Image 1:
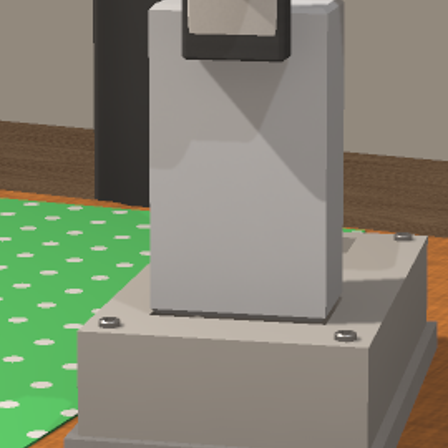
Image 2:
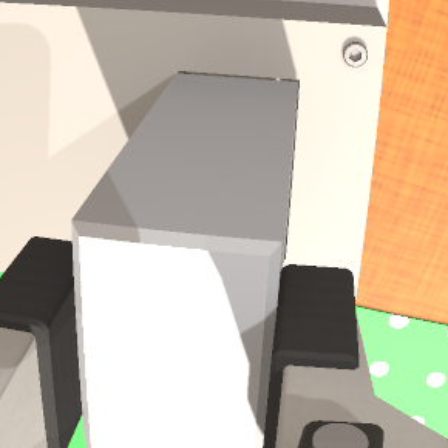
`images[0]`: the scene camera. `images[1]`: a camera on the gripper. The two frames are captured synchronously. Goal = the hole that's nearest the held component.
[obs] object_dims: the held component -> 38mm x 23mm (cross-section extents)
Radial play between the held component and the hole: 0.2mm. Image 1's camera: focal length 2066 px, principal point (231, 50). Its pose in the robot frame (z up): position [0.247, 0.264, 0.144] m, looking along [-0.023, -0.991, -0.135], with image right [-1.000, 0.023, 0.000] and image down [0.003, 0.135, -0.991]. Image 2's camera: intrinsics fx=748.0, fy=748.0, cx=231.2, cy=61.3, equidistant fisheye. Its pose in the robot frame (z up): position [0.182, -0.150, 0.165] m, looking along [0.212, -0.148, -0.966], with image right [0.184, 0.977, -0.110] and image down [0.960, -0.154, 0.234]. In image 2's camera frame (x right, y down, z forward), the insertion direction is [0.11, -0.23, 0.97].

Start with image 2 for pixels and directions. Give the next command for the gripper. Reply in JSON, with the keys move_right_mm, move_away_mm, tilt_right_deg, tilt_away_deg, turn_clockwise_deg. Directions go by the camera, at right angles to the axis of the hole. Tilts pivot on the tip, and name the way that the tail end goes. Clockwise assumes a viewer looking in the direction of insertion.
{"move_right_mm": 0.1, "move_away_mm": 0.0, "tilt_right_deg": 0, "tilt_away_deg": 0, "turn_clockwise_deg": 0}
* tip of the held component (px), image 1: (248, 305)
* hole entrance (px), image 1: (247, 306)
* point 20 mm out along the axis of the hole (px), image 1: (247, 216)
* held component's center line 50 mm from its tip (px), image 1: (248, 78)
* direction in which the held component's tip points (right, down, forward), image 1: [0.00, 0.99, 0.13]
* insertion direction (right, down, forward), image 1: [0.00, 0.99, 0.13]
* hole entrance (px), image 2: (233, 169)
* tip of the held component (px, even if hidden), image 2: (232, 169)
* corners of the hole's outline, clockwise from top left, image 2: (177, 70), (299, 79), (285, 259), (173, 248)
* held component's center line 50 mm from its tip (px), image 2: (192, 304)
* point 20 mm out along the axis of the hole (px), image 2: (221, 212)
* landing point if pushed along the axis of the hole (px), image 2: (232, 169)
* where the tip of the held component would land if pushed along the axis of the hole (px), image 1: (248, 306)
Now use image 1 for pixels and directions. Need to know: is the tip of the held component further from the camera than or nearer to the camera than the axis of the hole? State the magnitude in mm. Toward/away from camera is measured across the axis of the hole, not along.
further, 0.1 mm
